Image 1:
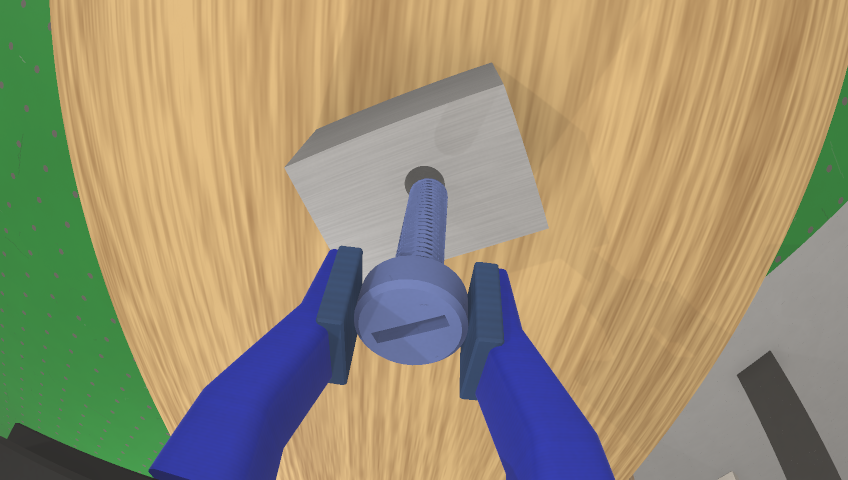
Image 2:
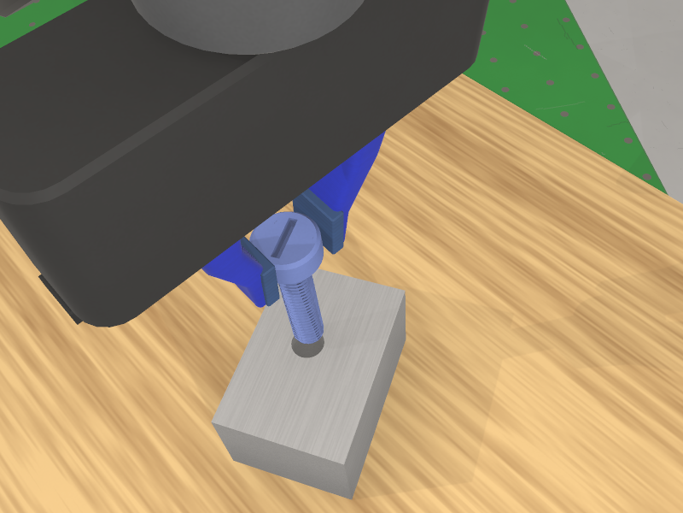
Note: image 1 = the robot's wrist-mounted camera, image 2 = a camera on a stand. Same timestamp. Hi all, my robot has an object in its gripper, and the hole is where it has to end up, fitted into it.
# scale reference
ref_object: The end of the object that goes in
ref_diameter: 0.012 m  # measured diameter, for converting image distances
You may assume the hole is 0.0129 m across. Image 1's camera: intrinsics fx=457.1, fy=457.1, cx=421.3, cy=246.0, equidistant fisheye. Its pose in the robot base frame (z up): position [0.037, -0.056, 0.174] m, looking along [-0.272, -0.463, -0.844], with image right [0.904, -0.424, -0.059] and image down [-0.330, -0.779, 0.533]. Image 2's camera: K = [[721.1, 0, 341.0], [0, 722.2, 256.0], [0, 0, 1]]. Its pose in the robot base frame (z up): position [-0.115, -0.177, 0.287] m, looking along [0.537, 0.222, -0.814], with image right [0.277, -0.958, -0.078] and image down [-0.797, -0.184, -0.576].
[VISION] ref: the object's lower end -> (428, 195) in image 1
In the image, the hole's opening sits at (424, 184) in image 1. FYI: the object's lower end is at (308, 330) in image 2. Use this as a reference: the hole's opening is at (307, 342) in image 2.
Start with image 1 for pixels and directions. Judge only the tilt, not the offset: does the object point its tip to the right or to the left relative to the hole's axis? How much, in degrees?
right, 1°

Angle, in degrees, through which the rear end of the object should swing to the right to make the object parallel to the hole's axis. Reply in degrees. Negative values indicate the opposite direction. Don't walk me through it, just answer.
1

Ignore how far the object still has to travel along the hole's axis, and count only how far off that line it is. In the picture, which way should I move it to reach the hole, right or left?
left

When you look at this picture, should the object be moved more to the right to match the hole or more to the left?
left
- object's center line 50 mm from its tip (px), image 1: (414, 297)
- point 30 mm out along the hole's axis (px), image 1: (418, 231)
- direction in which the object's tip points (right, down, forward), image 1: [0.07, -0.53, 0.84]
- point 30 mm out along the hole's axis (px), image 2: (297, 302)
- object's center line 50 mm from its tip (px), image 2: (289, 256)
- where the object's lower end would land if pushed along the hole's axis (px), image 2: (310, 340)
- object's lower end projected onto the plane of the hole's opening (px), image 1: (429, 185)

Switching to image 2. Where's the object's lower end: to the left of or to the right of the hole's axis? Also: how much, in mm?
right, 1 mm

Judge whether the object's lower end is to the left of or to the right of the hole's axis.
right
